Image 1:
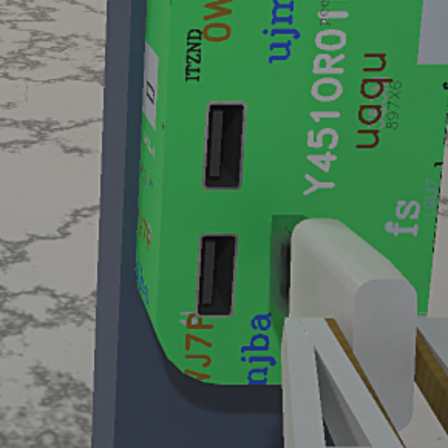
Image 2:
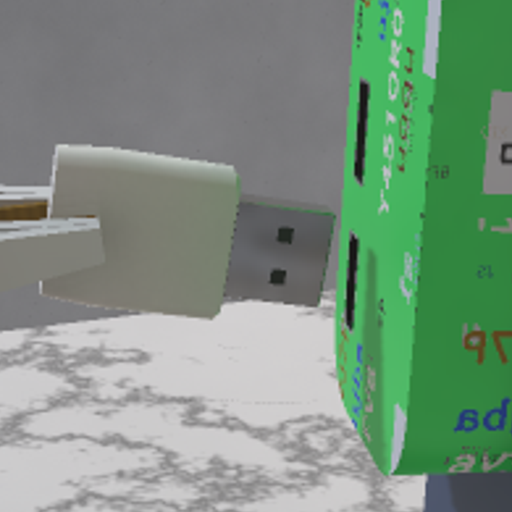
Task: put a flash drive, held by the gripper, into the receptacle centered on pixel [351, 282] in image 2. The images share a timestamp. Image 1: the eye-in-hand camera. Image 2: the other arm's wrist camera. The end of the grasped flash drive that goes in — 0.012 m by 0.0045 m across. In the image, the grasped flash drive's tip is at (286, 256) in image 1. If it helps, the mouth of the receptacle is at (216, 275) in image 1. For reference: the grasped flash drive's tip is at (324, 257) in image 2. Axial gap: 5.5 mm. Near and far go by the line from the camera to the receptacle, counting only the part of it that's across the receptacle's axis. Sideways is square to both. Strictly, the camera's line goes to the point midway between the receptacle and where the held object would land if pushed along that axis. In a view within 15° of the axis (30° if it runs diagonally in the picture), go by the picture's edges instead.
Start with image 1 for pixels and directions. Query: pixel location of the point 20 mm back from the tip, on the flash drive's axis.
(340, 312)

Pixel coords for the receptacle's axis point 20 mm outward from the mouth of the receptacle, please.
(257, 349)

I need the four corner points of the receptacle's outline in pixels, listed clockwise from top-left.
(201, 235), (235, 235), (230, 314), (197, 314)

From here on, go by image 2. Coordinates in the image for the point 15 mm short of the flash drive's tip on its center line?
(201, 240)

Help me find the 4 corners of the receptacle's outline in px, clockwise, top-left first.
(350, 231), (358, 241), (352, 333), (344, 321)

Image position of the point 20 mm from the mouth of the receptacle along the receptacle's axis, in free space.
(195, 281)

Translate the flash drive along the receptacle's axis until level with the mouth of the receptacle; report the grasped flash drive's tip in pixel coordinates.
(368, 257)

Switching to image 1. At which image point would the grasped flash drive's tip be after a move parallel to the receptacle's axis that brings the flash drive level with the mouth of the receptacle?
(273, 239)

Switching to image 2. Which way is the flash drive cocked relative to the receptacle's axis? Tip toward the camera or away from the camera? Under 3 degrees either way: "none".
none

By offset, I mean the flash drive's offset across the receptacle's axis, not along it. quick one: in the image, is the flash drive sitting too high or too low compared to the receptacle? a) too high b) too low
a

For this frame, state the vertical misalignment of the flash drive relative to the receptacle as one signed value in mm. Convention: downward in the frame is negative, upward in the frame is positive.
+3.1 mm

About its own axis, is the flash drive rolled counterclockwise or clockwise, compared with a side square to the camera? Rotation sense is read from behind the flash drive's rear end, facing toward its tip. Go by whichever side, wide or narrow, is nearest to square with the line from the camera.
Clockwise

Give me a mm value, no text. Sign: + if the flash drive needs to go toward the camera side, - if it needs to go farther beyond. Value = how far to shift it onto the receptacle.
-9.2

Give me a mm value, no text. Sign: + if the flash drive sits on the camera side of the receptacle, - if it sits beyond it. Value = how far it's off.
9.2
